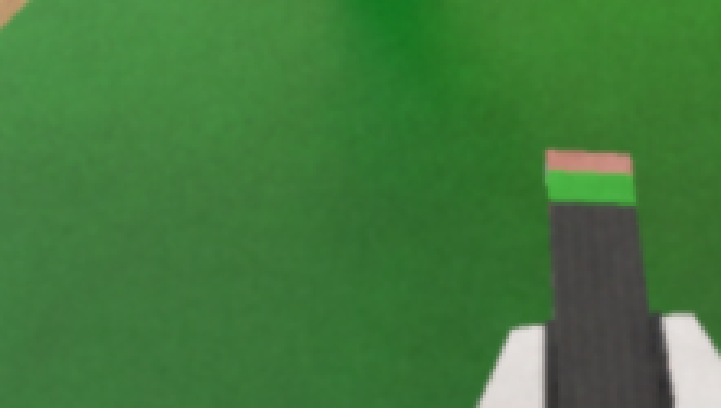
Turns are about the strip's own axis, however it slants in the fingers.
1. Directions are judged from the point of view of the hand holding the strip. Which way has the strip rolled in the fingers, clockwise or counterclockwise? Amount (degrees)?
clockwise, 8 degrees
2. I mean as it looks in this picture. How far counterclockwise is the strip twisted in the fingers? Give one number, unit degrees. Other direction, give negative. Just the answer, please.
-8
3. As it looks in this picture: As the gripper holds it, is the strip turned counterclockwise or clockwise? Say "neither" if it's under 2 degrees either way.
clockwise
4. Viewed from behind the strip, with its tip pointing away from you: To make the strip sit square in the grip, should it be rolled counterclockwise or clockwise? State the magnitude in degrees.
counterclockwise, 8 degrees
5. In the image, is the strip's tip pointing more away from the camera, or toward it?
away
